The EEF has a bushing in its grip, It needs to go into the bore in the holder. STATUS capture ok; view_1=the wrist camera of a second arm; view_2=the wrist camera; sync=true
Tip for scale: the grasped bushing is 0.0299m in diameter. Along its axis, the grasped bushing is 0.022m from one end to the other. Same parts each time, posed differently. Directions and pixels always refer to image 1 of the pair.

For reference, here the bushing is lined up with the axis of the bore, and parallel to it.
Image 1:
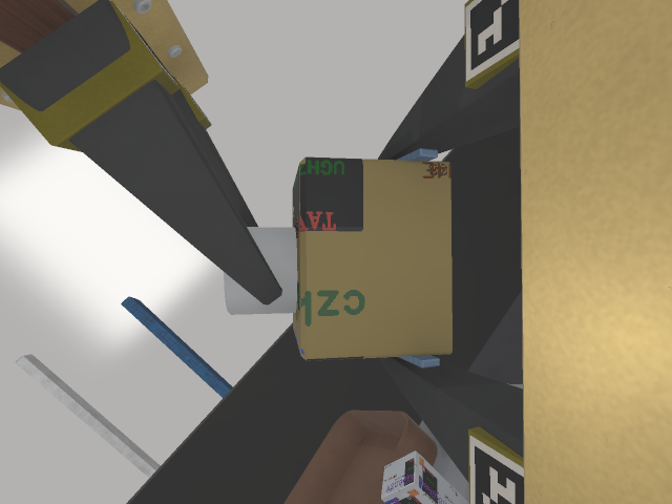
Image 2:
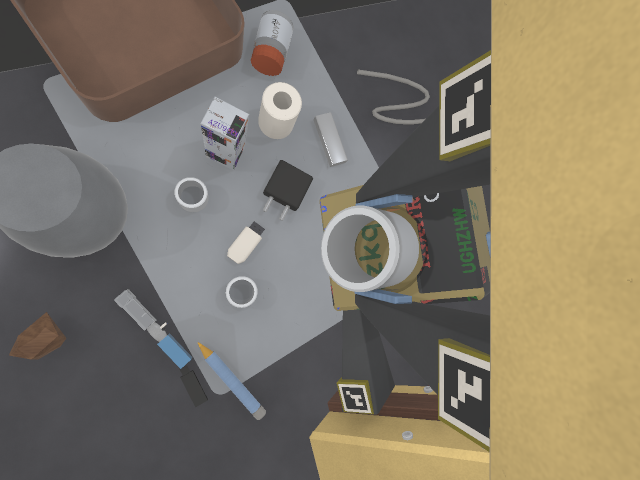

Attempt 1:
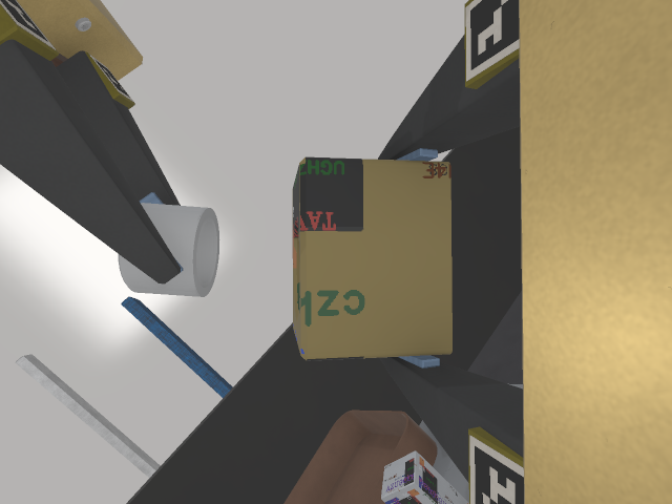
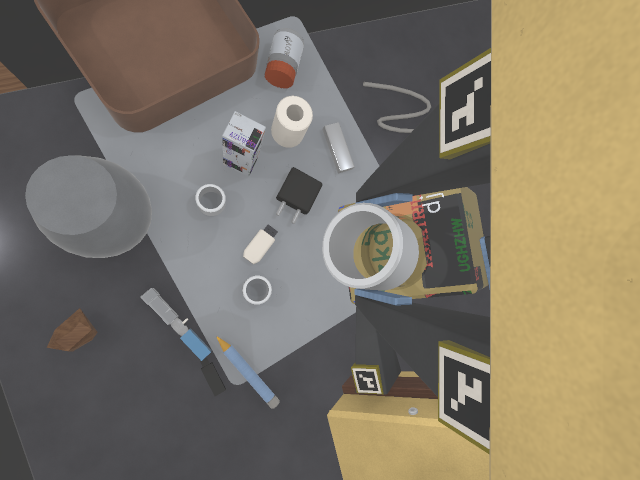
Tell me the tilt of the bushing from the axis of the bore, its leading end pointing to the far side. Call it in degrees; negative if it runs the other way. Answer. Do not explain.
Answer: -7

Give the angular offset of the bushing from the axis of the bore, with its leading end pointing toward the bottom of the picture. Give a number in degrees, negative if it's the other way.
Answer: 4
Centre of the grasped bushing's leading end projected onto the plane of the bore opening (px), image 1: (296, 252)

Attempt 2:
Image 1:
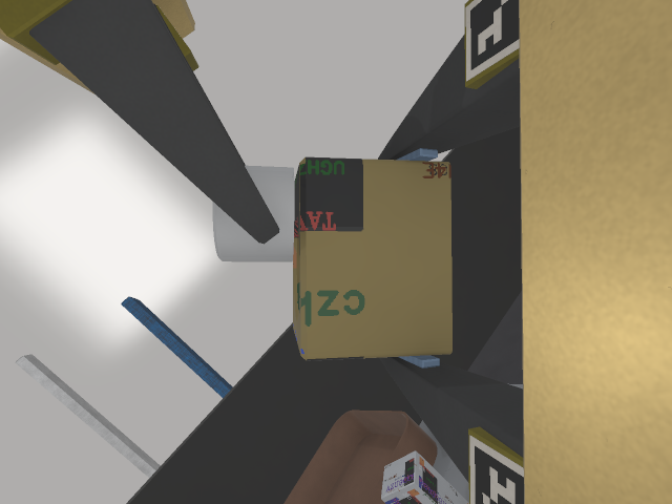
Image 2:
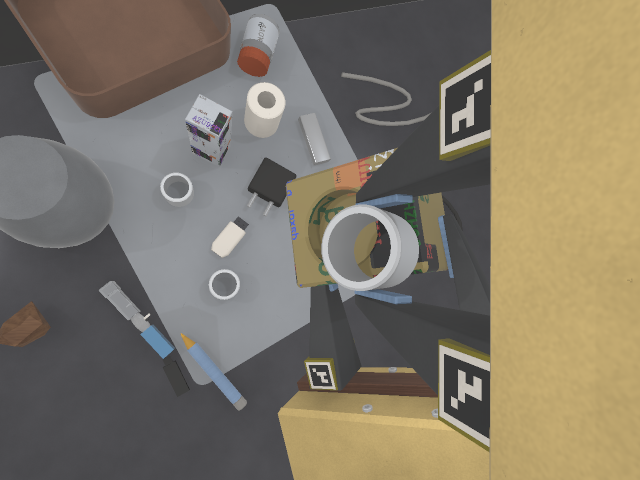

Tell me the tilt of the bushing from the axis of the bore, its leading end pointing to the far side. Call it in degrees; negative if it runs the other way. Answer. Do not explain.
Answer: -1

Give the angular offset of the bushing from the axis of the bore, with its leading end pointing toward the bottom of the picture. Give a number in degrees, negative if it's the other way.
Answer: 1
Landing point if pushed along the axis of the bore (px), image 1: (298, 215)

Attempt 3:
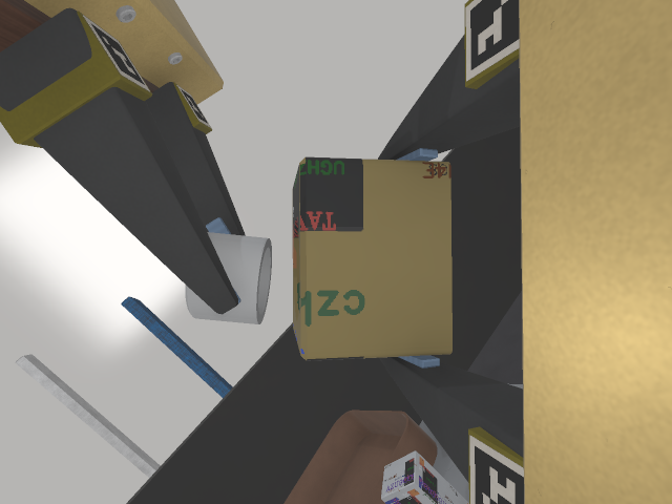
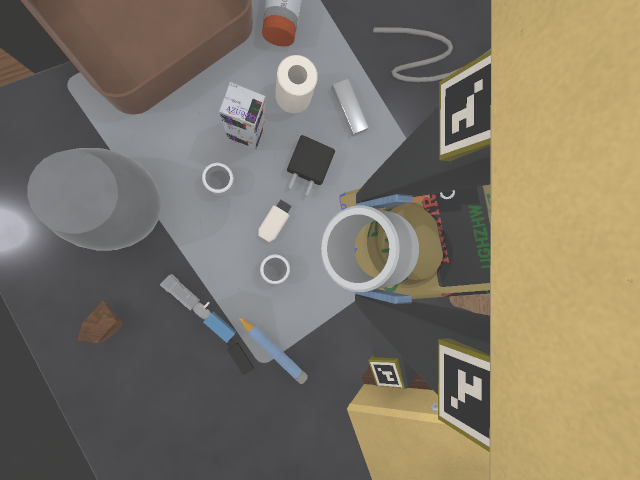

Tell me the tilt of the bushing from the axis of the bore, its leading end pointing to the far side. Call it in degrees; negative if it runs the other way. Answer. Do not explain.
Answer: -7

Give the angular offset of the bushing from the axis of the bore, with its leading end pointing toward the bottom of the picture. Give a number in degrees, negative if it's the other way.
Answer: 6
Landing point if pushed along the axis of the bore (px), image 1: (296, 280)
